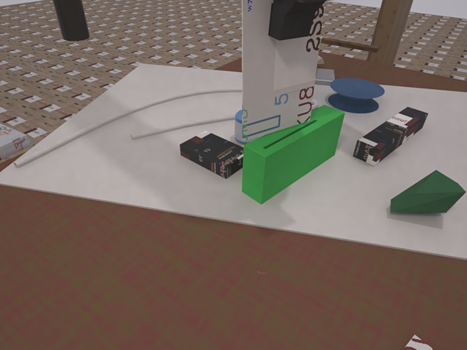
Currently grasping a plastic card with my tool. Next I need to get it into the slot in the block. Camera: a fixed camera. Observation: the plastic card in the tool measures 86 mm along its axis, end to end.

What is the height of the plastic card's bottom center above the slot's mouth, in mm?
1.6 mm

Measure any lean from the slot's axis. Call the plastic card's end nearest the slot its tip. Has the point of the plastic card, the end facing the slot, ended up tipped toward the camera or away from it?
Toward the camera

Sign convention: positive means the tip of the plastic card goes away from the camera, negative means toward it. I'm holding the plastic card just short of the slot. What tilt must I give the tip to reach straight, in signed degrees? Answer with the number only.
2

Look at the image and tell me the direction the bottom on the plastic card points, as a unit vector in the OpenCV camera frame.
[0.02, 0.82, 0.58]

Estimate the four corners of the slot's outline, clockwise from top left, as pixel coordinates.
[263, 146], [315, 119], [317, 120], [265, 148]

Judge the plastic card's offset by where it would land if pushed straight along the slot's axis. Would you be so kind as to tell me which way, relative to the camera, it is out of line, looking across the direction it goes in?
Toward the camera

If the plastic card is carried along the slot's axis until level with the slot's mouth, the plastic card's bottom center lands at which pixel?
[277, 132]

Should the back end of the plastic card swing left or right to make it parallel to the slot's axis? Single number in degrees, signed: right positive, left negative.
3

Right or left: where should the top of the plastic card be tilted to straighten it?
right

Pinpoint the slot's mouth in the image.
[292, 132]

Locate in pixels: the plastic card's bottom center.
[277, 130]

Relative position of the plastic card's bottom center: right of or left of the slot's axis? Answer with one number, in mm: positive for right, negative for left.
-9.4

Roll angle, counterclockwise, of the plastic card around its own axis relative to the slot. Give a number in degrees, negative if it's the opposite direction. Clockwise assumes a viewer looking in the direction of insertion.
-13

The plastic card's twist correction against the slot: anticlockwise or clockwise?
The twist correction is anticlockwise.
